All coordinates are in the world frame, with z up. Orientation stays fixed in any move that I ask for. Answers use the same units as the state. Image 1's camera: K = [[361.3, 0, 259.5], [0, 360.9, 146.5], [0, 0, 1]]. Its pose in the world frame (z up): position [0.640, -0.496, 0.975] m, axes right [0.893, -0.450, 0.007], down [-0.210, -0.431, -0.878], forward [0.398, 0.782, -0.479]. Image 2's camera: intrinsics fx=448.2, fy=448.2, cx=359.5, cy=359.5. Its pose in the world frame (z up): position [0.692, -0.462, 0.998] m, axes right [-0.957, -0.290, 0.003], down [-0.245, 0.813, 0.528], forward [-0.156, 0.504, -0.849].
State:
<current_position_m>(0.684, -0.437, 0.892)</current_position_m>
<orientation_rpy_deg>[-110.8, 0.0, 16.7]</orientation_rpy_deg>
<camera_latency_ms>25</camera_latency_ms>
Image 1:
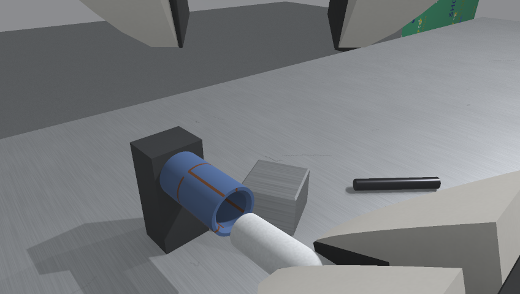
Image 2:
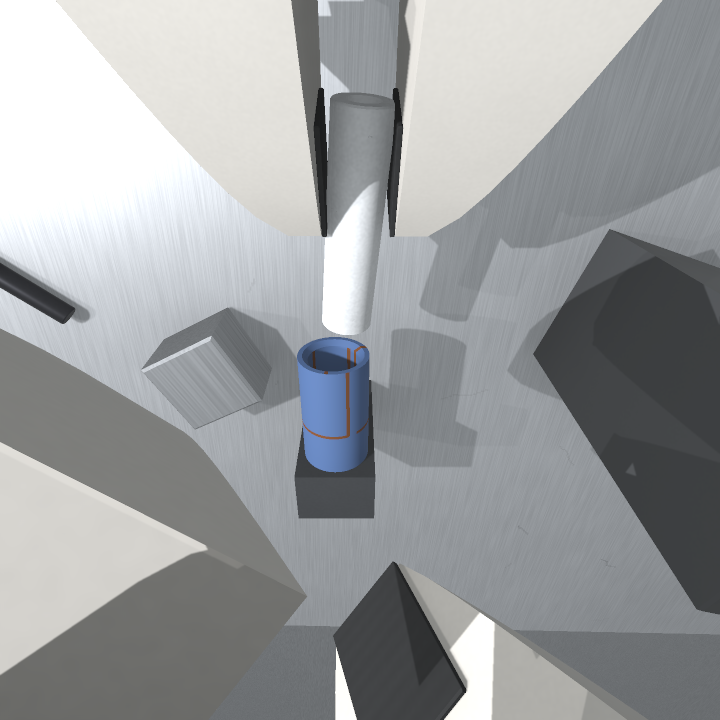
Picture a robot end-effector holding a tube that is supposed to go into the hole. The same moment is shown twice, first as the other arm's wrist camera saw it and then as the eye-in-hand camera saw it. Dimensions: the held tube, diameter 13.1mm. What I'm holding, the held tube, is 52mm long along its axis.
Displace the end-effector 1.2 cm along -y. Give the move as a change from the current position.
(0.000, -0.012, 0.000)
